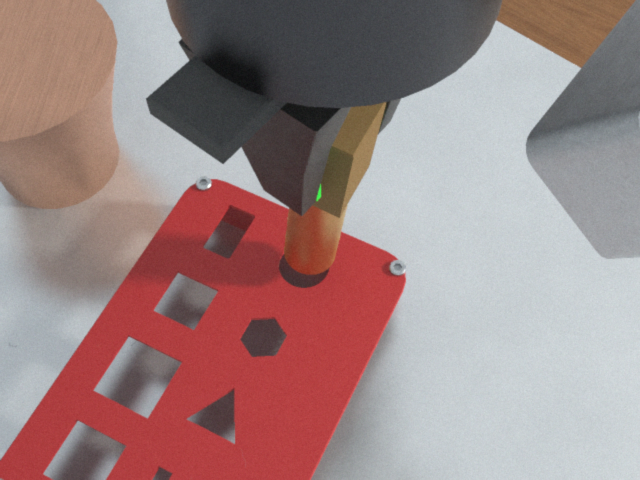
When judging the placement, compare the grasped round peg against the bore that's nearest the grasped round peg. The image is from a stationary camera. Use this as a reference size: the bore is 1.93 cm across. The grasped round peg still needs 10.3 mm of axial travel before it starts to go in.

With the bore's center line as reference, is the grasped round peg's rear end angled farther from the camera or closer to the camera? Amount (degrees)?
0°

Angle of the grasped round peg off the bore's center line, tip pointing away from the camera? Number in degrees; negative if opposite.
0

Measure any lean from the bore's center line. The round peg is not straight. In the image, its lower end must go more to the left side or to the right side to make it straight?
right

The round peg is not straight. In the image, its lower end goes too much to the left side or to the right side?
left

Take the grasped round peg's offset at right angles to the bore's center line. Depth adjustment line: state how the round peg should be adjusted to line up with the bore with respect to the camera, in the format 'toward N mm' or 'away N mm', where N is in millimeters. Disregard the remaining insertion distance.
away 0.9 mm

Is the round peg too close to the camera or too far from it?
Too close

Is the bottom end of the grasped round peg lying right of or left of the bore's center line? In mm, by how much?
right, 2.0 mm

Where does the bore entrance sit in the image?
(304, 264)

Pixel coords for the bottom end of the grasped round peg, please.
(309, 254)

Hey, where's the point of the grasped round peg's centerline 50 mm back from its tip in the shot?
(322, 179)

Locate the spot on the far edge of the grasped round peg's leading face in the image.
(309, 236)

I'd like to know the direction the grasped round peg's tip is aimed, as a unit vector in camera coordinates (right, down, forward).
[-0.09, 0.48, 0.87]

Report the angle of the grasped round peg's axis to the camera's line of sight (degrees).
28°

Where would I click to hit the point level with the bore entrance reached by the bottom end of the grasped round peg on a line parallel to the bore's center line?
(309, 266)

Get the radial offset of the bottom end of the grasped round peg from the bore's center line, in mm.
2.2 mm
